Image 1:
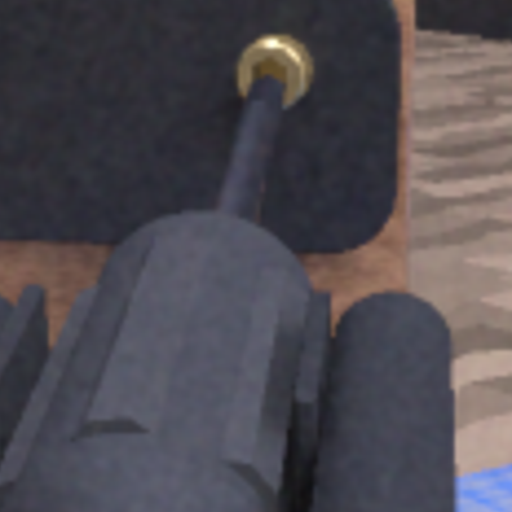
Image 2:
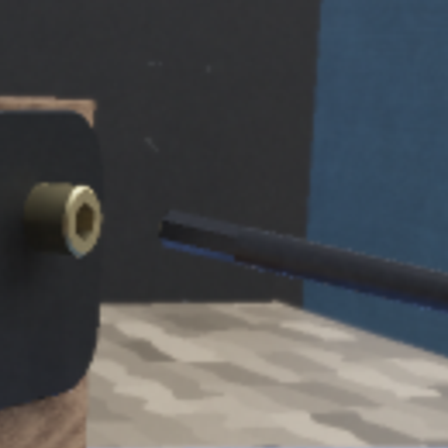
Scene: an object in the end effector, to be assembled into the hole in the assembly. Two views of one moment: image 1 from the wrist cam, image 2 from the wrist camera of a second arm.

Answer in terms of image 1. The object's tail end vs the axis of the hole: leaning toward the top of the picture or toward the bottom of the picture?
Down

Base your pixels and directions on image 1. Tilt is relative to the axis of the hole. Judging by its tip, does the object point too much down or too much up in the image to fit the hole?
up

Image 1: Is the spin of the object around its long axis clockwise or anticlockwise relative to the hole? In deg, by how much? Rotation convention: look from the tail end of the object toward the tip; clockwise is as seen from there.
Hard to tell from this view: somewhere between 11° clockwise and 17° anticlockwise. I'd look again from closer, or from another side.

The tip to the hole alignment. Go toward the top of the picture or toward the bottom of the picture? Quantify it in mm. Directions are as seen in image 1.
0.1 mm up

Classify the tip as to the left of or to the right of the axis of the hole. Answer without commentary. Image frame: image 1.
Right

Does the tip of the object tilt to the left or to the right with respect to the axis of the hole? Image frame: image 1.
Left

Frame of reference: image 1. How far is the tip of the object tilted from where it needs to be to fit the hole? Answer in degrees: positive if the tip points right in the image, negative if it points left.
-5°

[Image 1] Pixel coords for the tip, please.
(267, 92)

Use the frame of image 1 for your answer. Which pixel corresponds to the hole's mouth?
(269, 77)

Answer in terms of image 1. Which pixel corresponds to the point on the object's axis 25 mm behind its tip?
(247, 165)

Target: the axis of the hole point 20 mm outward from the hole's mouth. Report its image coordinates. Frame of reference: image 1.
(237, 104)

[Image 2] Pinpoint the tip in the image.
(165, 227)

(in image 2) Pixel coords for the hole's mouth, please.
(84, 221)

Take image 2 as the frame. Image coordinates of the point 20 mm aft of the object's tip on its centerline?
(319, 263)

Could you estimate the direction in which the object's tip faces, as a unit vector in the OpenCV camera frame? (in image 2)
[-0.89, -0.30, 0.34]

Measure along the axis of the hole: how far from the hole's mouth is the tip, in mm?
10.5 mm

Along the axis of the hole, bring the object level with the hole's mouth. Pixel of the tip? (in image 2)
(91, 221)

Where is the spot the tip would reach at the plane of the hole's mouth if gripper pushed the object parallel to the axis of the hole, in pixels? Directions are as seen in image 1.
(283, 78)

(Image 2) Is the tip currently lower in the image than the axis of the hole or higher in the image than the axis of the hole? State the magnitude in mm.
0.1 mm higher

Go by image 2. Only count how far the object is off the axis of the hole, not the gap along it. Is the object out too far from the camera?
Yes
